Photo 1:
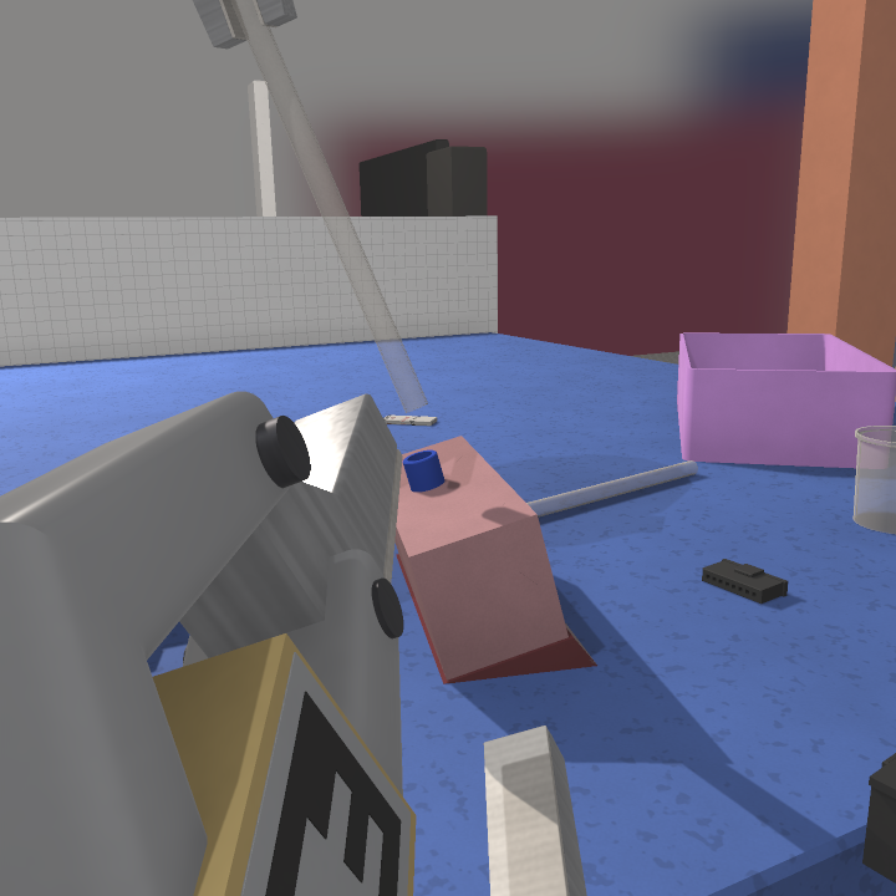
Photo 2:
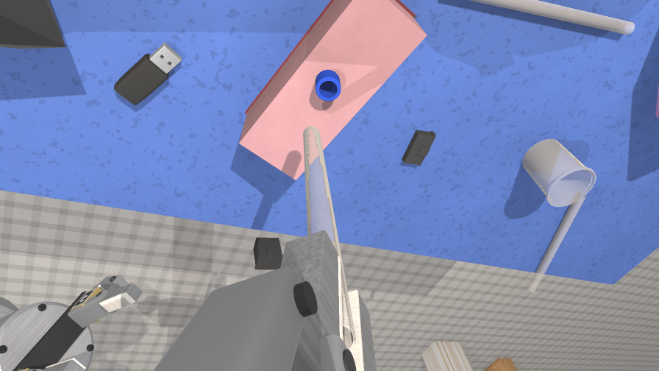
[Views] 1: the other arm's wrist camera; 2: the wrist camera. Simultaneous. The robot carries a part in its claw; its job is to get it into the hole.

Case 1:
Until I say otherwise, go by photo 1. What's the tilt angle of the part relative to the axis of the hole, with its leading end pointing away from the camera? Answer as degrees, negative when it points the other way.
-9
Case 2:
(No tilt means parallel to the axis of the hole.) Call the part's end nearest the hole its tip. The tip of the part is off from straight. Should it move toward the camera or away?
away
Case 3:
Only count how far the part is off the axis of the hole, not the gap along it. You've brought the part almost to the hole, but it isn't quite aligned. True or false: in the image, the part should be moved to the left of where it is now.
True
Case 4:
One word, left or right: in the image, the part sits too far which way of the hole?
right
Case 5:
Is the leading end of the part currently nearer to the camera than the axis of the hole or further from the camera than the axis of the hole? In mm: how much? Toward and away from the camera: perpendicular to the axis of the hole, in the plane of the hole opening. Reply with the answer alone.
16.7 mm nearer
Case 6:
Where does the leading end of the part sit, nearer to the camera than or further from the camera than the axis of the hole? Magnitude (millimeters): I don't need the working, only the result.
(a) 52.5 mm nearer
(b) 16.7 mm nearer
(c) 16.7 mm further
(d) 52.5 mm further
b
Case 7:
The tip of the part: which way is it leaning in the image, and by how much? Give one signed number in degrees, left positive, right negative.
-7°
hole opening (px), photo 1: (419, 456)
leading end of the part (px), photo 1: (417, 408)
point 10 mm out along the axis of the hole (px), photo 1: (411, 430)
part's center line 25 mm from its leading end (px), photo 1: (387, 338)
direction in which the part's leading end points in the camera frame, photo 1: [0.39, 0.92, 0.12]
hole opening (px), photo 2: (328, 89)
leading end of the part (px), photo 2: (311, 134)
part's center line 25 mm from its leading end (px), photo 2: (313, 149)
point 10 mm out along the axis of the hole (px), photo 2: (329, 97)
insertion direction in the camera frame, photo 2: [-0.04, -0.54, 0.84]
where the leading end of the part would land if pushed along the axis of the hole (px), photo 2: (311, 116)
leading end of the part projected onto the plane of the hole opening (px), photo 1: (433, 466)
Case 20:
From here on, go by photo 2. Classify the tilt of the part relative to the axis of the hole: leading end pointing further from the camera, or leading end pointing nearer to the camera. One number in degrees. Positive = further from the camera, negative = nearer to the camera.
11
